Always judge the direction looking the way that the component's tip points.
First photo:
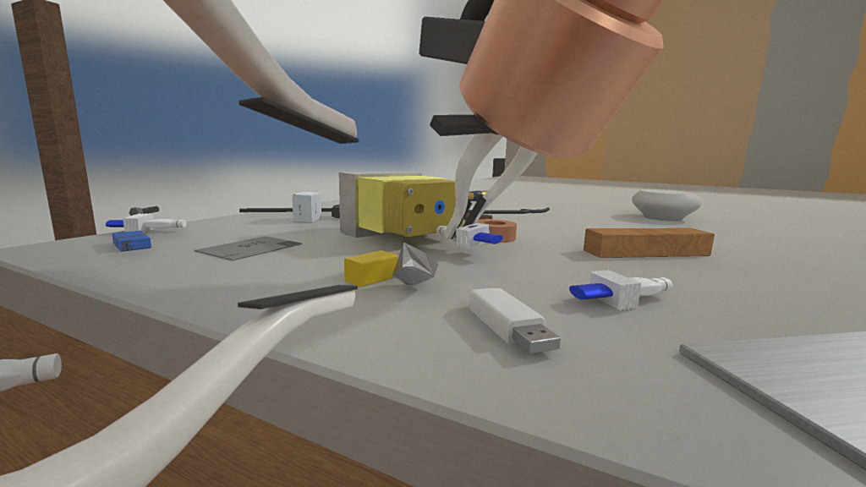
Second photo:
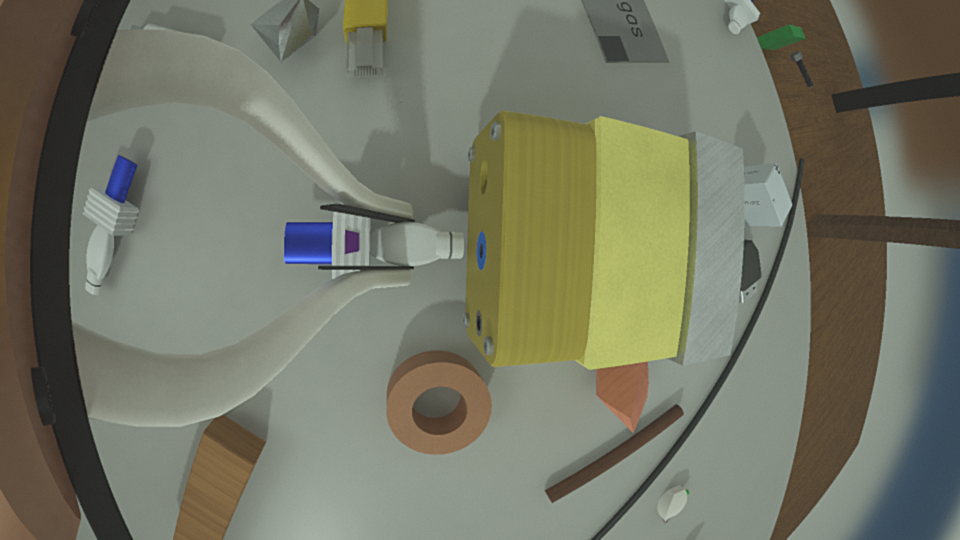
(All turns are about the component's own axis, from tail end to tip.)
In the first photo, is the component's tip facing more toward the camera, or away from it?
away
